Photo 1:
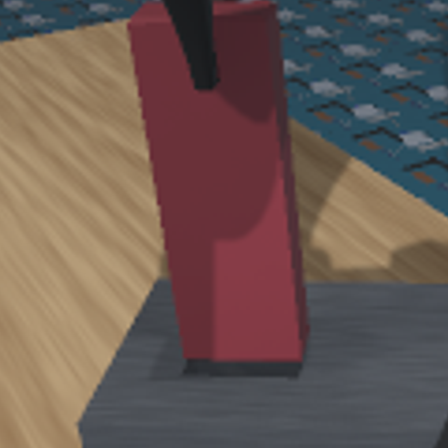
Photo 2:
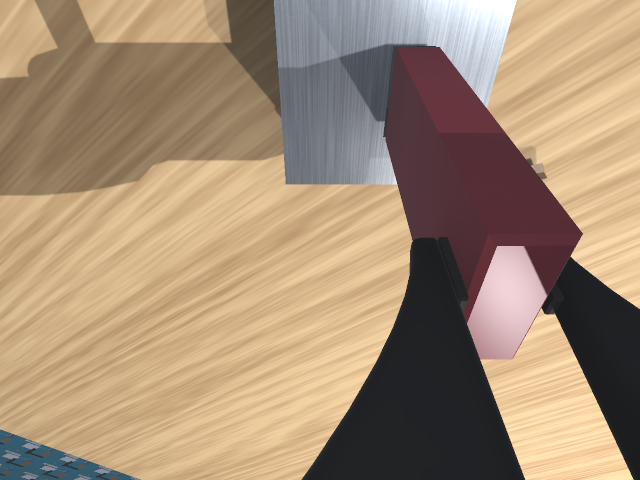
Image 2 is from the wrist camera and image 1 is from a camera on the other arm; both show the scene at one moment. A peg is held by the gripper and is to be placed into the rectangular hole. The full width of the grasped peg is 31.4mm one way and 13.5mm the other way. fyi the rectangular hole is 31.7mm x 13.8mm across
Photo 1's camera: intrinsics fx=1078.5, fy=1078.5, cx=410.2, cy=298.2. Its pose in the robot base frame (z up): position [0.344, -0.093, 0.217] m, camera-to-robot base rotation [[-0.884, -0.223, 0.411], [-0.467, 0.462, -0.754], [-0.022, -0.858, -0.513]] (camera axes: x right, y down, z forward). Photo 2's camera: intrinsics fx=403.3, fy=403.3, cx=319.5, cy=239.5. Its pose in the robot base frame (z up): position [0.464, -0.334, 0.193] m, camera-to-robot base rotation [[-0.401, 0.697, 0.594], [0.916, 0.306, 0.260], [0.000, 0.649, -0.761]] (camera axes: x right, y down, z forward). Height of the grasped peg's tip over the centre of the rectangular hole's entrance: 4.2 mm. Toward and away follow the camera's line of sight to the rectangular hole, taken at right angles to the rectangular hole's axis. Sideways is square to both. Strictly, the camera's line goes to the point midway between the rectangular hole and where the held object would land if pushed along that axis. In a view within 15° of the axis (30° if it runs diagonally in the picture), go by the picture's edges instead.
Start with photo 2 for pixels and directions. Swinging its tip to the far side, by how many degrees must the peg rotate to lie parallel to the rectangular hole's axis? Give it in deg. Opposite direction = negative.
1

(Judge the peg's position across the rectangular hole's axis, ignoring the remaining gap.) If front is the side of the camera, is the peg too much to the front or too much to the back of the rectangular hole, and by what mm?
Too much to the front, 1 mm.

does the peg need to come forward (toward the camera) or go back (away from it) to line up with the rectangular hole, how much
back, 1 mm
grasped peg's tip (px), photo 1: (248, 349)
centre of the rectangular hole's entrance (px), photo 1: (244, 362)
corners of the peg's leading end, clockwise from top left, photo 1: (200, 337), (304, 338), (298, 361), (190, 360)
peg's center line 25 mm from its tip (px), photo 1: (237, 268)
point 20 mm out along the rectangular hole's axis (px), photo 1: (237, 298)
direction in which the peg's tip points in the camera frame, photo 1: [0.03, 0.86, 0.52]
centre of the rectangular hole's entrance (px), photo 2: (407, 94)
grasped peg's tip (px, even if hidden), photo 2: (409, 95)
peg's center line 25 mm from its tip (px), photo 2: (424, 128)
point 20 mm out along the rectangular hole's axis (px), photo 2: (418, 119)
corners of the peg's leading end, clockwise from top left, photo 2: (398, 50), (434, 50), (419, 135), (388, 135)
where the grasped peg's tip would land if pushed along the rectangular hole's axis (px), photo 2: (407, 91)
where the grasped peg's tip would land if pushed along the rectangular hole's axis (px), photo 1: (249, 362)

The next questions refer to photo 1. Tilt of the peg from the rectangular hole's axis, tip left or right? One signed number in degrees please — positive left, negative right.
-1

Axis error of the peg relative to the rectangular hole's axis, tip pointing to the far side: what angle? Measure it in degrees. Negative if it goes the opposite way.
0
